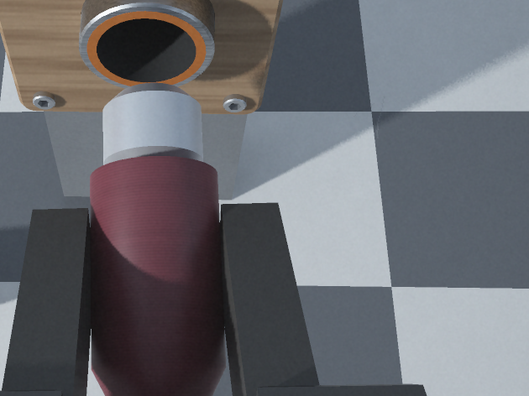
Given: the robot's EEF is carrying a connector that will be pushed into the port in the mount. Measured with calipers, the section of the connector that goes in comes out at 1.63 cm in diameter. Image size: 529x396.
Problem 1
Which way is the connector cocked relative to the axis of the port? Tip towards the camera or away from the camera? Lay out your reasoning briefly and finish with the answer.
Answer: If it were straight, the connector would be seen about 55° from end-on
It's seen about 66° from end-on
Its rear end leans 66 - 55 = 11° away from the camera, so its tip points towards the camera
Answer: towards

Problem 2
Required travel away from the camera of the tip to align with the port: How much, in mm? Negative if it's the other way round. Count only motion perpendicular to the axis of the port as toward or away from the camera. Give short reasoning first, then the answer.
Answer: Tip at (151, 97), port at (146, 52)
Gap along the axis ≈ 7.7 mm
Pushed straight in, it lands at (153, 60)
Its miss has a component of 7.8 px away from the camera
Scale that way ≈ 3.77 px/mm
Offset = 7.8 / 3.77 = 2.1 mm
Answer: -2.1

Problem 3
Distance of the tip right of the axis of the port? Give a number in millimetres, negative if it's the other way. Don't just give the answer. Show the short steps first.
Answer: Tip at (151, 97), port at (146, 52)
Gap along the axis ≈ 7.7 mm
Pushed straight in, it lands at (153, 60)
Its miss has a component of 7.3 px right
Scale that way ≈ 5.92 px/mm
Offset = 7.3 / 5.92 = 1.2 mm
Answer: 1.2

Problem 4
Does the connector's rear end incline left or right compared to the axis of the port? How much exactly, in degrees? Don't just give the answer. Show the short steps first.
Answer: Tip at (151, 97)
30 mm back along its center line: (155, 274)
If it were straight, that would be at (144, 263)
The difference has a component of 12.6 px right
At about 6.48 px/mm, that's 12.6 / 6.48 = 1.9 mm
Its rear end leans asin(1.9 / 30) = 4° that way, so its tip points left
Answer: 4° right

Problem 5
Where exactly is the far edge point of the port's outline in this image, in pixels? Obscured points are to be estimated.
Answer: (145, 82)

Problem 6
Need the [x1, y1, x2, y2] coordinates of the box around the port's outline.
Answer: [96, 18, 195, 82]

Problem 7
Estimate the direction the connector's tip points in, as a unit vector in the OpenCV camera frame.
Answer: [-0.01, -0.98, 0.21]

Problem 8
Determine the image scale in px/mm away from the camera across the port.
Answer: 3.8

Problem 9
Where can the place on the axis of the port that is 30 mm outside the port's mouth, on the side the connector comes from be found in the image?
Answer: (138, 211)

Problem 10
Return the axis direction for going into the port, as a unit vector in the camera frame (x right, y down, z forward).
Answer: [0.06, -0.92, 0.39]

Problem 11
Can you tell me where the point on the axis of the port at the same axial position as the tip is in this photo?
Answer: (144, 90)

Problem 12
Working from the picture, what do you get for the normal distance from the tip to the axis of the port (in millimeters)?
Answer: 2.4
